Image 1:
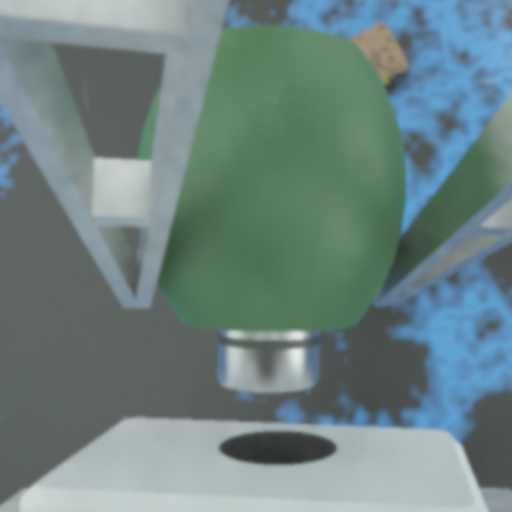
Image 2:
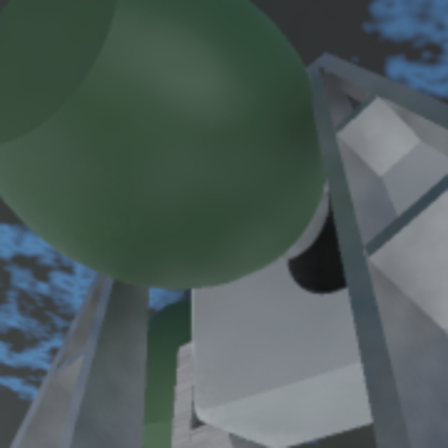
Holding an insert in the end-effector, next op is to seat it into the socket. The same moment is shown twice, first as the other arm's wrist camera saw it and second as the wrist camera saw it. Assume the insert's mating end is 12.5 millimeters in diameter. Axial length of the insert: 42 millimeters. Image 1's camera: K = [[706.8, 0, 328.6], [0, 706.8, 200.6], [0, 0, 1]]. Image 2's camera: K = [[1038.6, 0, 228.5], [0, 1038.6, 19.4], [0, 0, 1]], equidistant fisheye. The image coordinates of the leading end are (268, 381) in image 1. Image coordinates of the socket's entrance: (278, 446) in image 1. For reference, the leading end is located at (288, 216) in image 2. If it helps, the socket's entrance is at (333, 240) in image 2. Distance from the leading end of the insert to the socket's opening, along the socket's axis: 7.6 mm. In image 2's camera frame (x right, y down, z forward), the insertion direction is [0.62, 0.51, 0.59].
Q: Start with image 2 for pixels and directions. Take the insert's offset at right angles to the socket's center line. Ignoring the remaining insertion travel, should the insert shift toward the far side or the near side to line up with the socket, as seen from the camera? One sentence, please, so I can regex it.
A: It should shift toward the near side.
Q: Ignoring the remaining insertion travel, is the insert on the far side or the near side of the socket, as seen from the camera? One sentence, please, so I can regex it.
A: It is on the far side.
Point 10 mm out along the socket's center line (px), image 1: (280, 363)
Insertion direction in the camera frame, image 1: [-0.02, 1.00, -0.05]
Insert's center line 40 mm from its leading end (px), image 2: (48, 52)
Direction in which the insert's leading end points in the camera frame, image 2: [0.62, 0.51, 0.59]
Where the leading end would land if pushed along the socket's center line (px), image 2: (323, 239)
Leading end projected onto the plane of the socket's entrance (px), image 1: (266, 444)
